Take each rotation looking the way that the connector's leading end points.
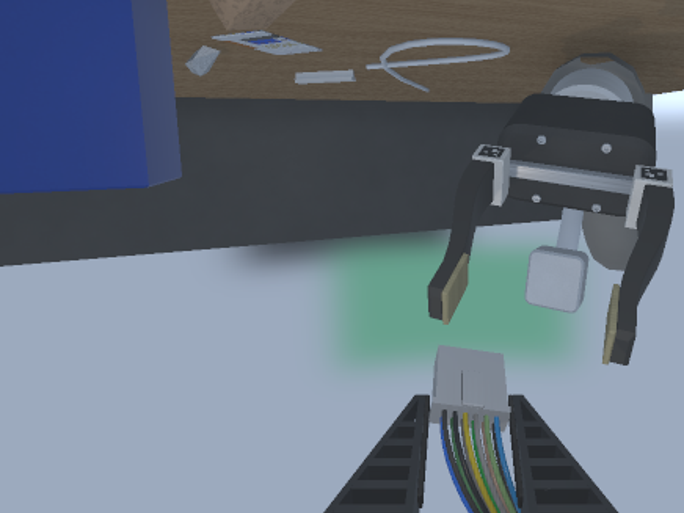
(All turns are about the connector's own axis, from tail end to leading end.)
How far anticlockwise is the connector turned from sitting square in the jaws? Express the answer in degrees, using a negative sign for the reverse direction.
-11.4
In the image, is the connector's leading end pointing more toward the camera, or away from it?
Away
